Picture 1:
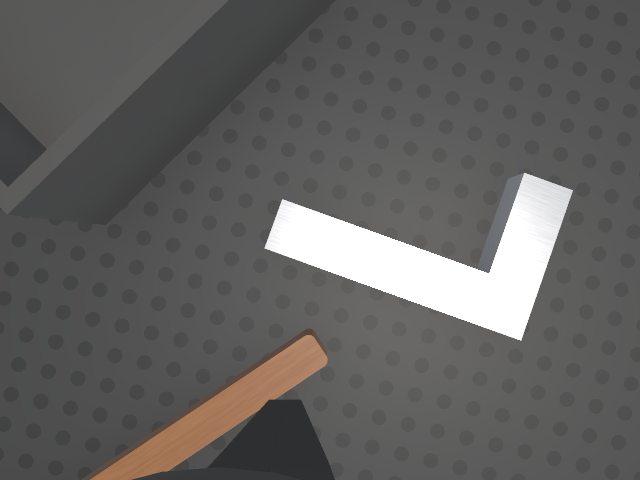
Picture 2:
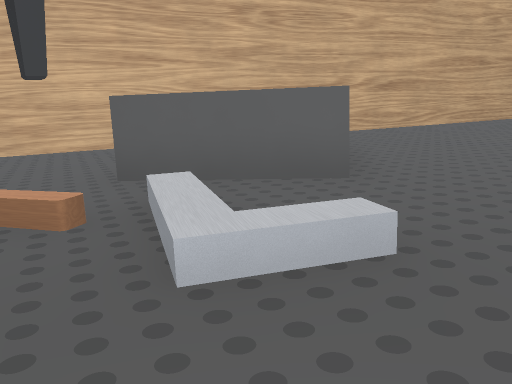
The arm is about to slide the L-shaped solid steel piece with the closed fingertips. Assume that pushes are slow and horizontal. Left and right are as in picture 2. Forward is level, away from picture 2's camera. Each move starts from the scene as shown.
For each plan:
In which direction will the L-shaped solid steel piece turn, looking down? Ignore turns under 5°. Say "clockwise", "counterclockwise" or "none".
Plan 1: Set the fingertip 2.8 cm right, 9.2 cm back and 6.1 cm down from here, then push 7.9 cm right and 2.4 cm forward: counterclockwise
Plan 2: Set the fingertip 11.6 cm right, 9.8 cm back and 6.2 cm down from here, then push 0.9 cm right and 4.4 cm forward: counterclockwise
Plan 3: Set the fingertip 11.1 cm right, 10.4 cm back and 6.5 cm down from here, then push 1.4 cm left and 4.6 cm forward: none
